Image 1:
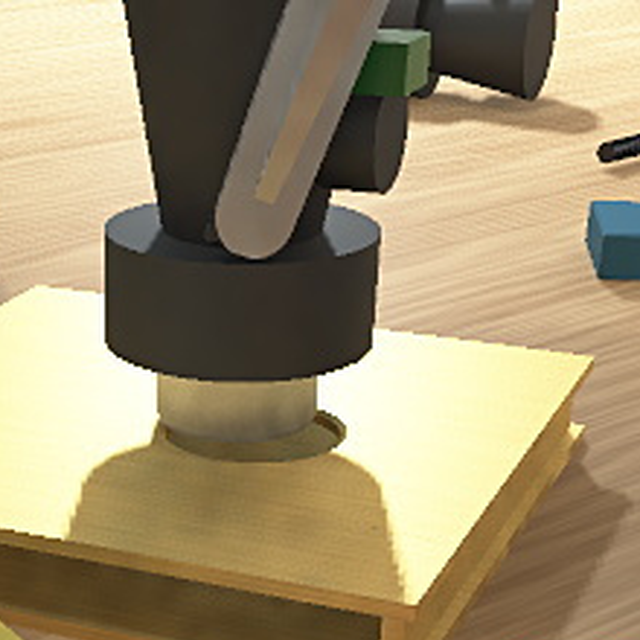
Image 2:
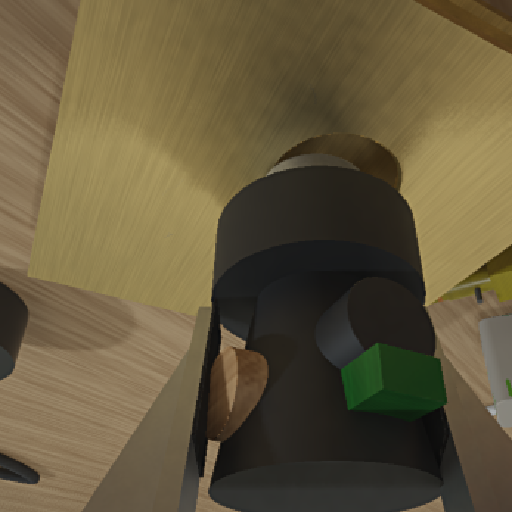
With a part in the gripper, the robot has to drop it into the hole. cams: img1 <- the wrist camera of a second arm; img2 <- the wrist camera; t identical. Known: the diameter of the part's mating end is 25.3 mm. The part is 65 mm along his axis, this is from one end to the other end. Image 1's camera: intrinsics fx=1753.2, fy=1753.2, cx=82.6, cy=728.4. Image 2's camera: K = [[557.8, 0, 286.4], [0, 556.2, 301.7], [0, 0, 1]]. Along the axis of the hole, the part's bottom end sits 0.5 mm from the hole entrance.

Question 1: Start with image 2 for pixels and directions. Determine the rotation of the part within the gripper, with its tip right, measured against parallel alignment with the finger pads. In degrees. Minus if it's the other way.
0

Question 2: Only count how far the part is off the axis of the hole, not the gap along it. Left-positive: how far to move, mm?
-4.9 mm

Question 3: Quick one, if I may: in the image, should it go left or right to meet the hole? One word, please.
right

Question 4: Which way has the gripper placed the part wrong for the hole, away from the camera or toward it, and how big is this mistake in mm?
Away from the camera, 2.0 mm.

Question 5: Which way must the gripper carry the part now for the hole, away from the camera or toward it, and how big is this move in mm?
Toward the camera, 2.0 mm.

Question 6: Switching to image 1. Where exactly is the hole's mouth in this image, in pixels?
(253, 428)

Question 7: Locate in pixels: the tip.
(235, 415)

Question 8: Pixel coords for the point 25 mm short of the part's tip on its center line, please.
(240, 257)

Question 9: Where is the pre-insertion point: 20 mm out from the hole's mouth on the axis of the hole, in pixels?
(259, 302)

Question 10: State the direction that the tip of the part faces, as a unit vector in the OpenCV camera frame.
[0.01, 0.87, 0.50]

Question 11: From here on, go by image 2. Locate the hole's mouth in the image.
(335, 185)

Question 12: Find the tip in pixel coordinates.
(313, 194)

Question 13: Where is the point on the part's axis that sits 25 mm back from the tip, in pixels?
(317, 287)

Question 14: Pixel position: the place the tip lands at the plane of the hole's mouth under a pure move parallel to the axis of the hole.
(313, 193)

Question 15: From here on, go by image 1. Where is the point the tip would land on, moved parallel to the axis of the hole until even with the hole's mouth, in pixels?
(235, 418)
